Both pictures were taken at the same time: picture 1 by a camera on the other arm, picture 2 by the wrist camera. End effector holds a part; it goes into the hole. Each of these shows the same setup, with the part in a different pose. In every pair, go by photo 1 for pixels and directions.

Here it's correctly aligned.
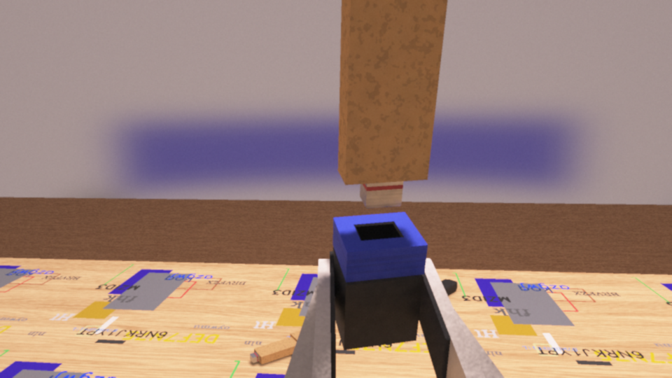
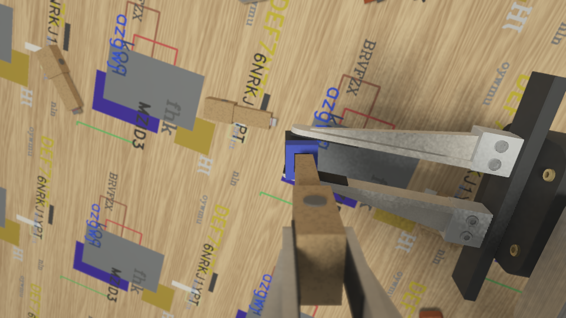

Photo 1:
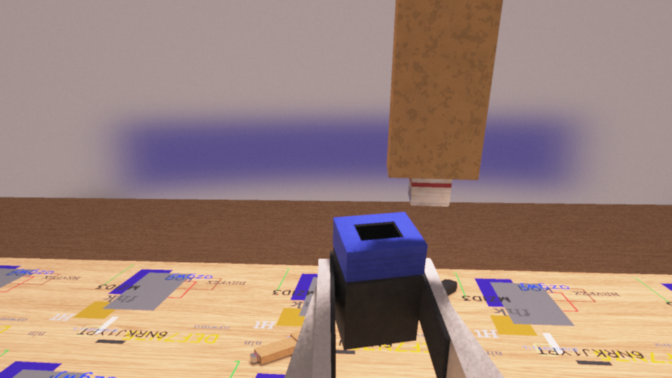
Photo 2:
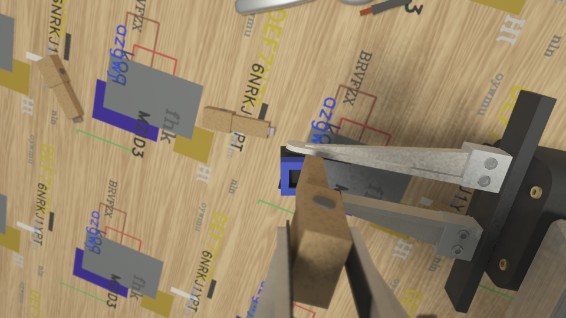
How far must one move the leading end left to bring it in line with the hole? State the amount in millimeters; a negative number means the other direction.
8.8
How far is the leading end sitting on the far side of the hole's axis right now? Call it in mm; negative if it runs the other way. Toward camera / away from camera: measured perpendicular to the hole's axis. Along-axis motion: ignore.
-1.5
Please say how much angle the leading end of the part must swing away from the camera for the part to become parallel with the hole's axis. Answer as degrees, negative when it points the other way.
3
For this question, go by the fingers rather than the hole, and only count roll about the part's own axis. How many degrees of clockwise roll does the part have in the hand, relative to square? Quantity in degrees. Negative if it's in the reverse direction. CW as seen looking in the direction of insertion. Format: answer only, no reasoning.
14
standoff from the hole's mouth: 8.2 mm

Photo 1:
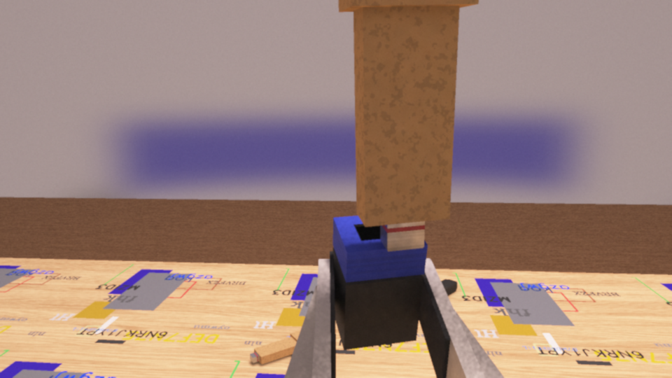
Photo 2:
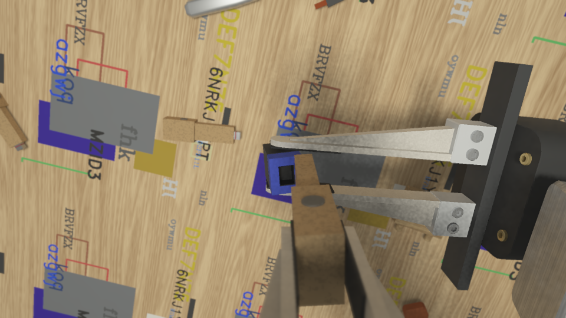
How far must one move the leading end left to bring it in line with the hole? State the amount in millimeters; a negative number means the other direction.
4.6
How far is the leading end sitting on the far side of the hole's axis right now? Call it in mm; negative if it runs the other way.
-5.4
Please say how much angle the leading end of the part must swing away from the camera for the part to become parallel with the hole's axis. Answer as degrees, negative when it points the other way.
8
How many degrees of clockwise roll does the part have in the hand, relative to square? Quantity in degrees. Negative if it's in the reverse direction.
-3
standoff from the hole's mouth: 0.5 mm

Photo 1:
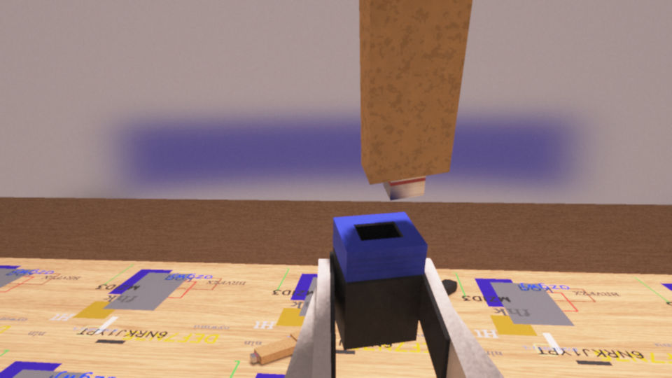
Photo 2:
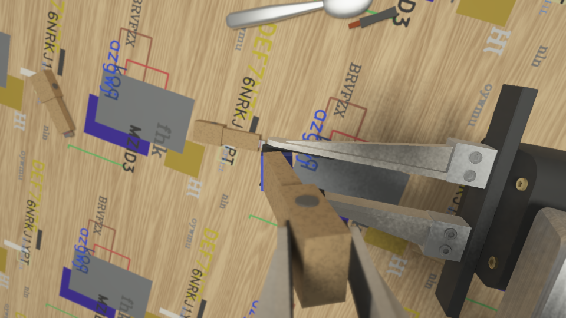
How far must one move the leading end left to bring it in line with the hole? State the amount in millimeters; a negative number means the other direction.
4.3
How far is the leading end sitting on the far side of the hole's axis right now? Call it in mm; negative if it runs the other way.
4.7
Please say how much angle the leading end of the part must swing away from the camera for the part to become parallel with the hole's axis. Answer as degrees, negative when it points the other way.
-14
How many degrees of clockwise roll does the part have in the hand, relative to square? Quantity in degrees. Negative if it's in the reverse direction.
1
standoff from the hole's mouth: 6.8 mm
